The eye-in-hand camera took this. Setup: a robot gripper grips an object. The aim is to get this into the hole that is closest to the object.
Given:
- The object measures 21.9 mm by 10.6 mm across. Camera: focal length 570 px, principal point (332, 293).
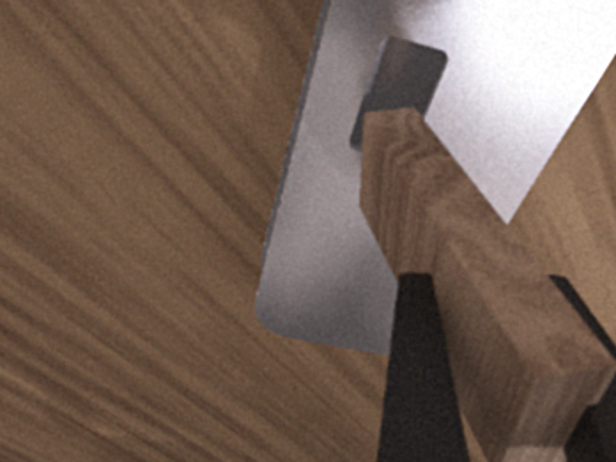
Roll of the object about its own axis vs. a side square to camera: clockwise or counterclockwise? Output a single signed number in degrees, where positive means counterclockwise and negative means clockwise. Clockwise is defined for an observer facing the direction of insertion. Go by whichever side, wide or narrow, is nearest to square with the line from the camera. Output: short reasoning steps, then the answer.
Across its tip, its midline runs from (361, 163) to (410, 157)
Square to the camera, that would run from (364, 174) to (408, 145)
So it's rolled about 32° clockwise
Answer: -32
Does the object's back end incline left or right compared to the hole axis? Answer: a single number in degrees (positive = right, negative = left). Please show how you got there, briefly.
Tip at (385, 160)
50 mm back along its center line: (496, 338)
If it were straight, that would be at (408, 353)
The difference has a component of 90.2 px right
At about 7.1 px/mm, that's 90.2 / 7.1 = 12.7 mm
Its back end leans asin(12.7 / 50) = 15° that way, so its tip points left
Answer: +15
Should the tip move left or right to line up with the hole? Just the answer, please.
right
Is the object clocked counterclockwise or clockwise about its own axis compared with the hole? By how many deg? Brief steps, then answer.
Across its tip, its midline runs from (361, 163) to (410, 157)
Matched to the hole, that would run from (362, 157) to (408, 162)
So it's rolled about 14° counterclockwise
Answer: counterclockwise, 14 deg
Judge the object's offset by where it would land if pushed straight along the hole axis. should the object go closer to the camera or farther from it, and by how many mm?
closer to the camera, 8.3 mm
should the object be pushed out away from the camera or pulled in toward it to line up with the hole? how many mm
pulled in toward the camera, 8.3 mm
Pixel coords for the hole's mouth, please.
(395, 103)
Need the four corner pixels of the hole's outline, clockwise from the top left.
(383, 33), (452, 52), (406, 162), (346, 148)
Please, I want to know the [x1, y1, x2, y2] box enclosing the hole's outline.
[346, 33, 452, 162]
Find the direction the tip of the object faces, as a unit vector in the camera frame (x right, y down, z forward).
[-0.25, -0.67, 0.70]
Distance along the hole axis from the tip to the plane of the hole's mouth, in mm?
7.0 mm
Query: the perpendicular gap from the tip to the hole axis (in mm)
9.0 mm
